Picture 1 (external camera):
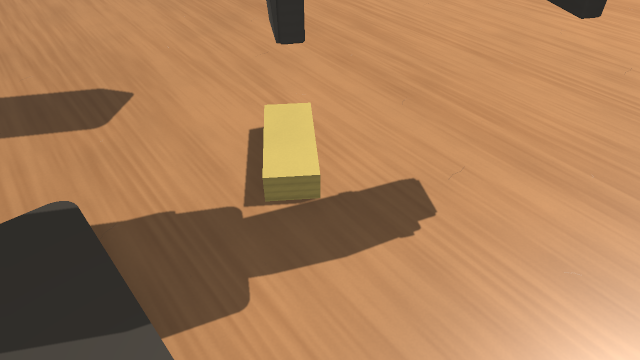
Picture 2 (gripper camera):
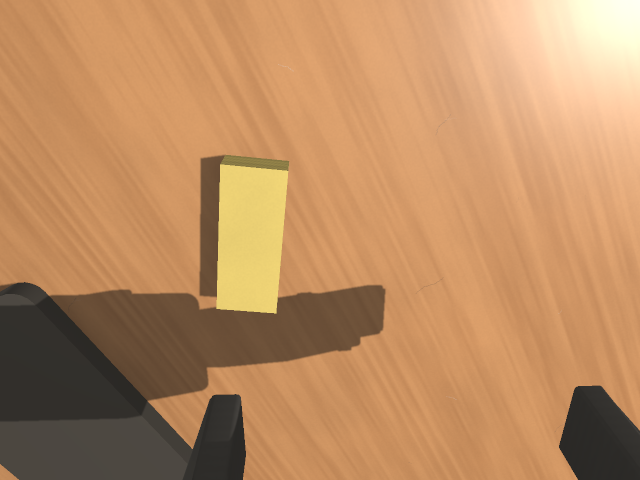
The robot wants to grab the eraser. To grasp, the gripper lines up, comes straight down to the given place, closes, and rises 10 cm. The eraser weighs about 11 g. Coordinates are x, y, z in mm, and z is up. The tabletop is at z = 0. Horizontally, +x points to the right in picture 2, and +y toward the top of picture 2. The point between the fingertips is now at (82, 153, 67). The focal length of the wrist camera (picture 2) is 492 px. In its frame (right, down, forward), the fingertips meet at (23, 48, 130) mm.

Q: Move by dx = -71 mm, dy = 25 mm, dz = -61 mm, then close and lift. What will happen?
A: It's held firmly, and lifts cleanly.

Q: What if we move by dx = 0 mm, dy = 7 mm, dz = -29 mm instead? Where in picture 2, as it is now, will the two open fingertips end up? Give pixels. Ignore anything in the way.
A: (252, 335) and (525, 330)

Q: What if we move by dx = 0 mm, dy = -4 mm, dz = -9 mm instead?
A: (248, 412) and (547, 405)

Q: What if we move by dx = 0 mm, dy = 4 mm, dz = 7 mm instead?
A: (239, 437) and (582, 428)

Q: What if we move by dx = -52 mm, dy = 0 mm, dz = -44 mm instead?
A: (104, 330) and (354, 325)
